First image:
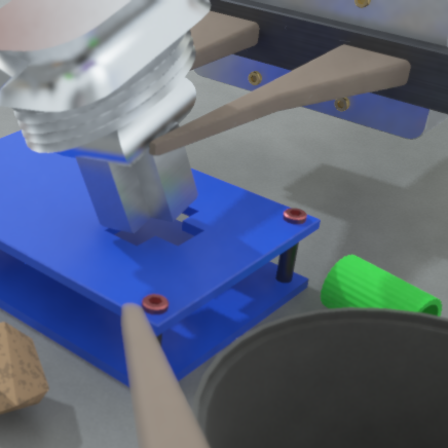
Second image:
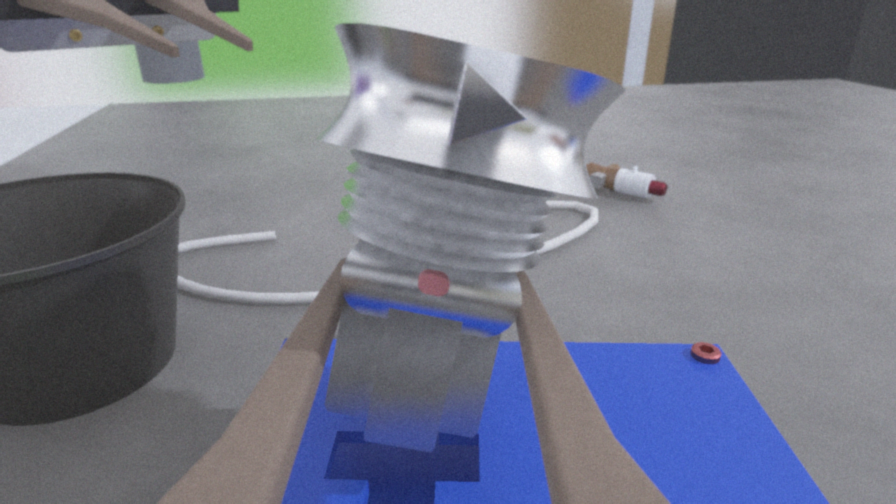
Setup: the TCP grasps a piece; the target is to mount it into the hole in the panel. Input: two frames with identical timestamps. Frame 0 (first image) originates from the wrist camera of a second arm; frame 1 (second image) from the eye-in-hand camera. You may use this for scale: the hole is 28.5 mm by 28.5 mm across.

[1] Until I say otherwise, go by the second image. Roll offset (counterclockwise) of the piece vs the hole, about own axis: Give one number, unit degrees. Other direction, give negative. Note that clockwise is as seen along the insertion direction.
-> 1

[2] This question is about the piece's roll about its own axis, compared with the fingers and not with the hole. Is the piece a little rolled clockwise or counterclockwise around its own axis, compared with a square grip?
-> counterclockwise

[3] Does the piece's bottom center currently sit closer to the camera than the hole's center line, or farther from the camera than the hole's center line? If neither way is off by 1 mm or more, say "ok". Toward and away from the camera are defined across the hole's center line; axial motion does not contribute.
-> farther

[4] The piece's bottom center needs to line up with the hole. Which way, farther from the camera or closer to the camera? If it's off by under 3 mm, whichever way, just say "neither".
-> closer

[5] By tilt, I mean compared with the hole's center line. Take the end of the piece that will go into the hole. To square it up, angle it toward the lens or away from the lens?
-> Away from the lens

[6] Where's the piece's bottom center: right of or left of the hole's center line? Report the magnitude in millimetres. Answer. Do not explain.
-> left, 0.2 mm

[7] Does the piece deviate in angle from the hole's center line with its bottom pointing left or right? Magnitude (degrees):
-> left, 13°

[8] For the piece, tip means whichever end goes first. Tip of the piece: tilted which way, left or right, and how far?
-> 13° to the left

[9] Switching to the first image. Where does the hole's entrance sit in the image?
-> (152, 220)

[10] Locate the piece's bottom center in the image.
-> (147, 202)

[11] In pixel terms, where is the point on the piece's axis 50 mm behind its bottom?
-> (95, 40)

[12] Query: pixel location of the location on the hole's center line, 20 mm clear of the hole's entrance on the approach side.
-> (157, 158)

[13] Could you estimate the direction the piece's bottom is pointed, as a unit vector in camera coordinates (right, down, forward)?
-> [0.32, 0.76, 0.57]

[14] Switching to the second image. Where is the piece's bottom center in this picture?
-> (402, 410)

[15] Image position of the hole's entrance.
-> (404, 455)

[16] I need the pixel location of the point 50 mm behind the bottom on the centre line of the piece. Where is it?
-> (456, 150)

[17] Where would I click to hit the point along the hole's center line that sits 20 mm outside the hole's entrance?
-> (401, 370)

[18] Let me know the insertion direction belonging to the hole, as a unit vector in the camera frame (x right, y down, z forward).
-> [0.00, 0.90, 0.43]

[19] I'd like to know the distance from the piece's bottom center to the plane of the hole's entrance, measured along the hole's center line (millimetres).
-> 7.6 mm

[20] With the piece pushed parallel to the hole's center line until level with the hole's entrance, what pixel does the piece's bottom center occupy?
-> (403, 440)

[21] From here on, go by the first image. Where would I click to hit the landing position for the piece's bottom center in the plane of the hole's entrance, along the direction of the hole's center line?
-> (146, 226)

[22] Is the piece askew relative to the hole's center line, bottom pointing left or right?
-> right

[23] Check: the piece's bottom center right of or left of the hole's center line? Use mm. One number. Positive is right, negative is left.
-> -1.9
